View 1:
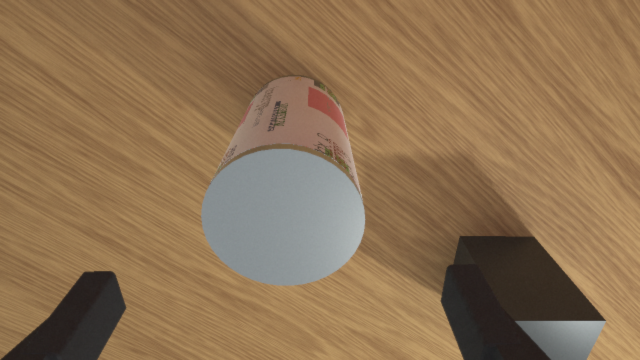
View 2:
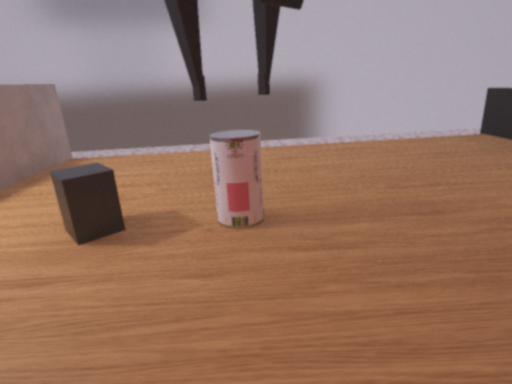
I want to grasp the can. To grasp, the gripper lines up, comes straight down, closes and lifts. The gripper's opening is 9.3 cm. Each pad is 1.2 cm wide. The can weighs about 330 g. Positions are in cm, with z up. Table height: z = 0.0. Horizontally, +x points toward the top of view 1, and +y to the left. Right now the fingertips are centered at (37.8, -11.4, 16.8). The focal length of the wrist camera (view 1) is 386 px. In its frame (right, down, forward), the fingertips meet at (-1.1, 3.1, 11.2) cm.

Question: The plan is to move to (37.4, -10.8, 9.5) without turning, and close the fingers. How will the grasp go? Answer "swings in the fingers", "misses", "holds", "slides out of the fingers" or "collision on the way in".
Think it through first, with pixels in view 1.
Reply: Open fingertips: (178, 184) and (380, 181)
Their height above the table: 9.5 cm
Way in: clear.
The fingers overlap it by 2.7 cm from their tips.
Width at the pads: 6.5 cm
Once gripped, the pads press on it head-on.
Weight: about 330 g
Center of mass: (291, 160), 0.5 cm horizontally from the middle of where it's gripped
The pads can hold that.
Answer: holds

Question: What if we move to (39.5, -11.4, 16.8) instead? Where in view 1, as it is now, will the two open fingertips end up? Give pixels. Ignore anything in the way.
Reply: (106, 242) and (452, 235)

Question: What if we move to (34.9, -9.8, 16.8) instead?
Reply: (93, 359) and (380, 353)
